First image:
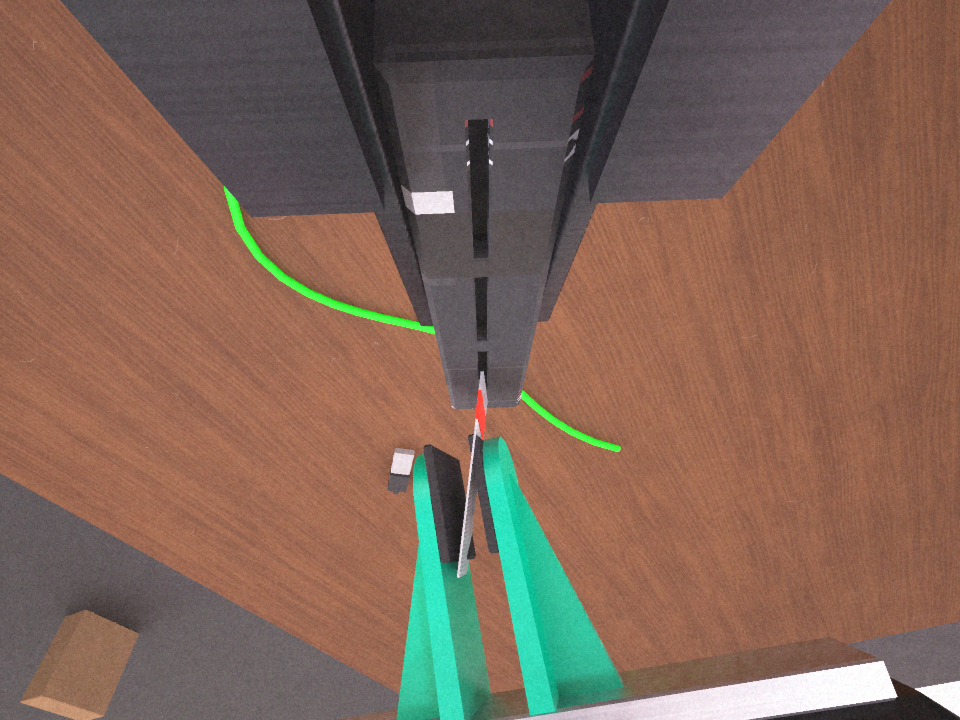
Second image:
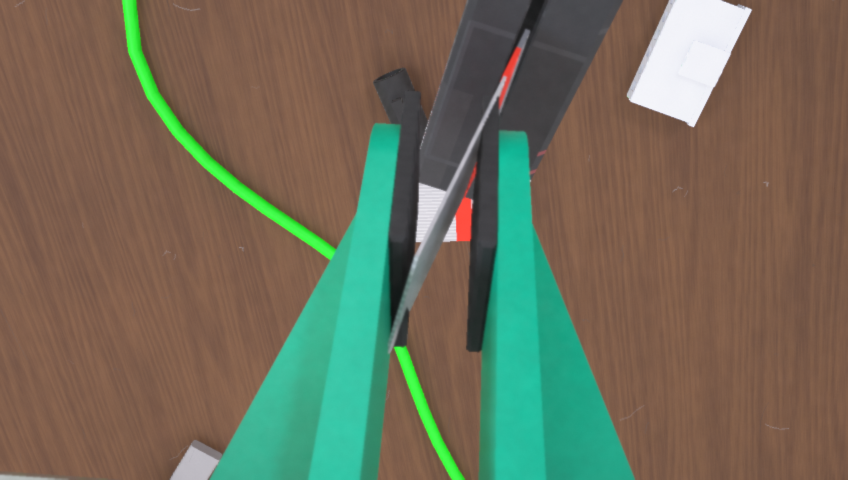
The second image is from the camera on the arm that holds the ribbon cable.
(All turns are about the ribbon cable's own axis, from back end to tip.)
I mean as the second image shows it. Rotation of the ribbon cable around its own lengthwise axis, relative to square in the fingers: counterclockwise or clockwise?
clockwise
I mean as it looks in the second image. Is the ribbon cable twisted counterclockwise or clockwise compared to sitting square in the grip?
clockwise
